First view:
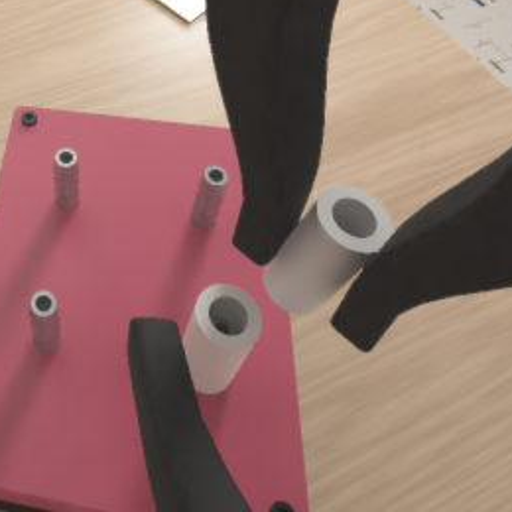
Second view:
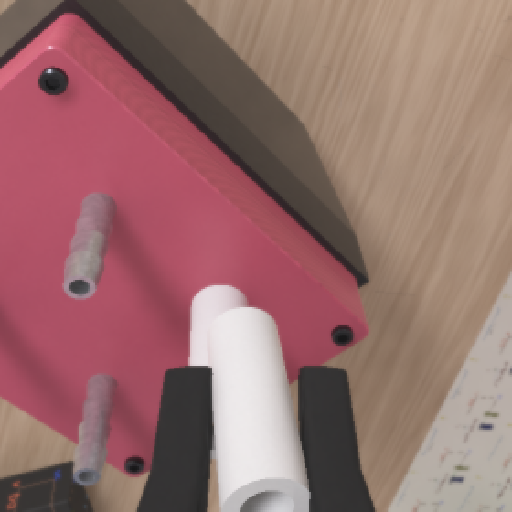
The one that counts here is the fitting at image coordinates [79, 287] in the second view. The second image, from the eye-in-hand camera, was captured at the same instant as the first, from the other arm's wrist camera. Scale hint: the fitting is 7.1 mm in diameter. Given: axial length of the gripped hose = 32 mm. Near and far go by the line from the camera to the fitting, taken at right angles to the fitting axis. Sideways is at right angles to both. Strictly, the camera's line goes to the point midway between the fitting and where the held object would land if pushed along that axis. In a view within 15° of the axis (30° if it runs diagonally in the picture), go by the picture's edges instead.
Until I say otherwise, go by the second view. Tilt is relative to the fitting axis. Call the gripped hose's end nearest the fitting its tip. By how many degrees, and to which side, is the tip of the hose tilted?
3° to the left

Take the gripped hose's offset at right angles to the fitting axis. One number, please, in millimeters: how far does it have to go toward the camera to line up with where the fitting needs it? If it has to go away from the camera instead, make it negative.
+6.7 mm

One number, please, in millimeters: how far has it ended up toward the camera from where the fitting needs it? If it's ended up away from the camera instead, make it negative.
-6.7 mm

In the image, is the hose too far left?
No

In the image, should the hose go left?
Yes

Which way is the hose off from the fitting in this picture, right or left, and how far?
Right, 29.0 mm

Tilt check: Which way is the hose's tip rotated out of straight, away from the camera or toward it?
The tip is rotated 3° away from the camera.
